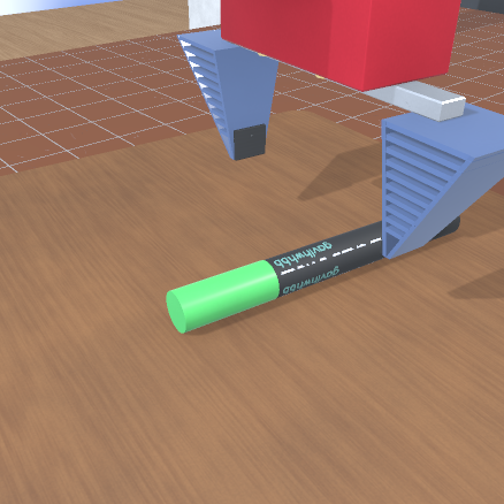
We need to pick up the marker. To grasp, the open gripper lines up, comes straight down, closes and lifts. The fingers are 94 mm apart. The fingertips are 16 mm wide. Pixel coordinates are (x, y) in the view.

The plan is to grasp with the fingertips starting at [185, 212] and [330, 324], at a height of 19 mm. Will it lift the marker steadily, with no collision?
No
